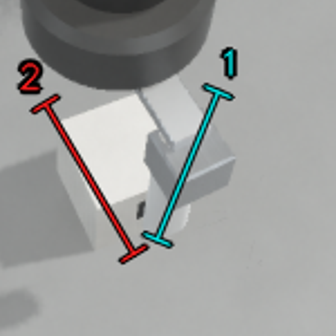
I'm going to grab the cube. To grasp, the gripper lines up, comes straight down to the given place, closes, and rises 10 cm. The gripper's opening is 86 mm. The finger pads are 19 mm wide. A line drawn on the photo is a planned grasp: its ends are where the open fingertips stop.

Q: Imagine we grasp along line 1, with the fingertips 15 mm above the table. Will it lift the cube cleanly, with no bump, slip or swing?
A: No.
